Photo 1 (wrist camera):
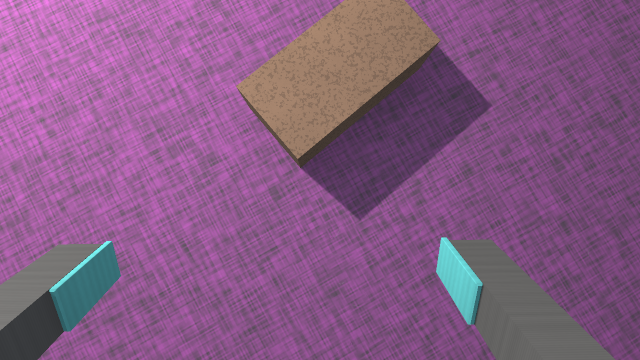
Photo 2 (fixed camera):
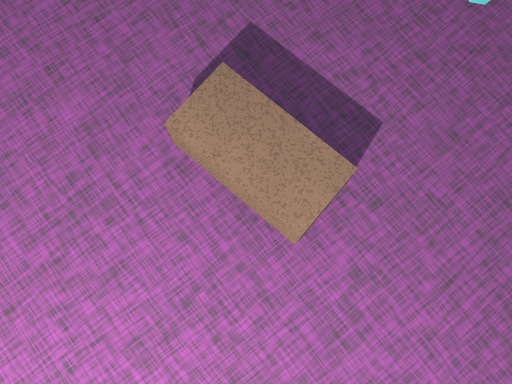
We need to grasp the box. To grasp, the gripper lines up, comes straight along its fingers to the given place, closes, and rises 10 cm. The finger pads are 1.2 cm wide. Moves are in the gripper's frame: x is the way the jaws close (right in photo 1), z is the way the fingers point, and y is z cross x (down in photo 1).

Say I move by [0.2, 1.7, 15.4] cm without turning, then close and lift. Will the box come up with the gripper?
No

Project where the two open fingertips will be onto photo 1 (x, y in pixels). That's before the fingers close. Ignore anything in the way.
[241, 163] and [363, 162]

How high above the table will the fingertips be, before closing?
2.5 cm
